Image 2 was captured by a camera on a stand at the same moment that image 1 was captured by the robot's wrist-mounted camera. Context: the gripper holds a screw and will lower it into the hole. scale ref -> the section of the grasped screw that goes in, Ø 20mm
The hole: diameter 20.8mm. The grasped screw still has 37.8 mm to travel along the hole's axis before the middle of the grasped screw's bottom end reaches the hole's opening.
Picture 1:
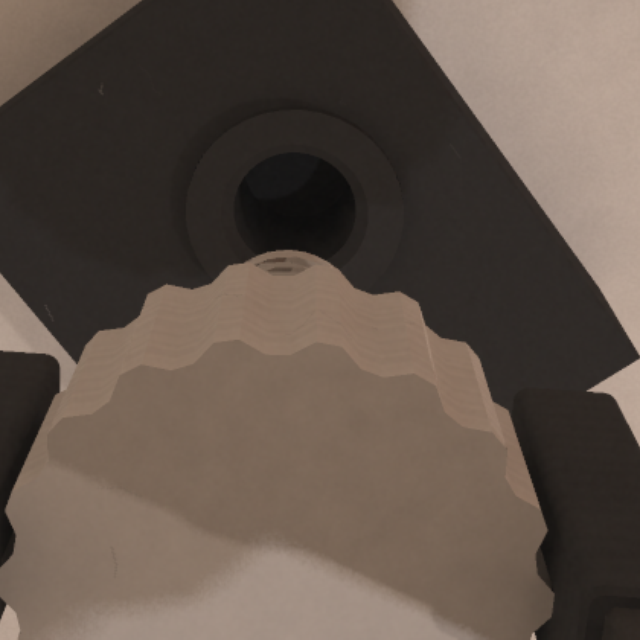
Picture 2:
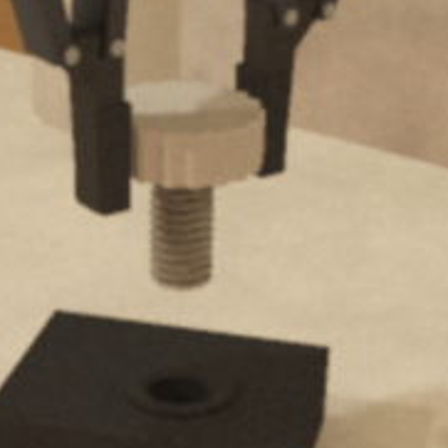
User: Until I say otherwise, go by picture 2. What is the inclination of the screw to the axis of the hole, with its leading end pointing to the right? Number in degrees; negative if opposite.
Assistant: 0
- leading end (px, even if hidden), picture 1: x=287, y=315
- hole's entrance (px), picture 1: x=294, y=215
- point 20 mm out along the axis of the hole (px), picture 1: x=291, y=262
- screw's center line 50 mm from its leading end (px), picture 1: x=274, y=562
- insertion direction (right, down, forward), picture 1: [0.04, -0.24, 0.97]
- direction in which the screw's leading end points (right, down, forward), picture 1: [0.04, -0.24, 0.97]
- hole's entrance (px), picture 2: x=179, y=386
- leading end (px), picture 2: x=180, y=278
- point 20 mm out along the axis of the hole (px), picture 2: x=180, y=330
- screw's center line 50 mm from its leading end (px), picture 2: x=183, y=120
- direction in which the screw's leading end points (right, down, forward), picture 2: [-0.06, 0.80, 0.59]
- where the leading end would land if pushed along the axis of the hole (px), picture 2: x=178, y=386
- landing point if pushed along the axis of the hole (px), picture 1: x=294, y=216
